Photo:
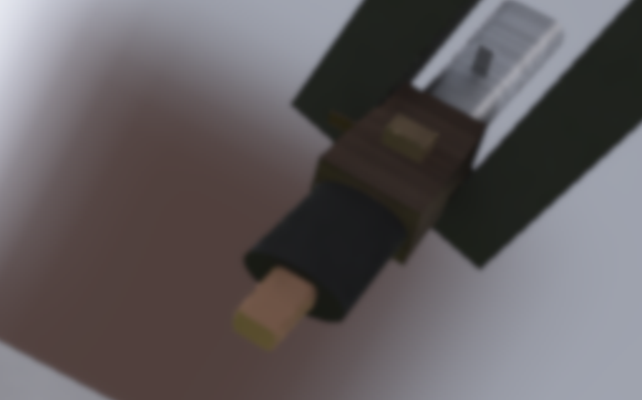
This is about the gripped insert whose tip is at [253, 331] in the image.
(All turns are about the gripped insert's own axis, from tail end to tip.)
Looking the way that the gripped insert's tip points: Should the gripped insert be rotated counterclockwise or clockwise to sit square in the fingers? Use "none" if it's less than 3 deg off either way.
counterclockwise
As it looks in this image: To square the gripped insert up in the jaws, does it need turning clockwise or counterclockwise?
clockwise
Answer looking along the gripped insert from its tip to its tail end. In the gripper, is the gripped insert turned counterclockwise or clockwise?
counterclockwise
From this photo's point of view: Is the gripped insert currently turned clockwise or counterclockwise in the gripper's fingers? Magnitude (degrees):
15.4 deg counterclockwise
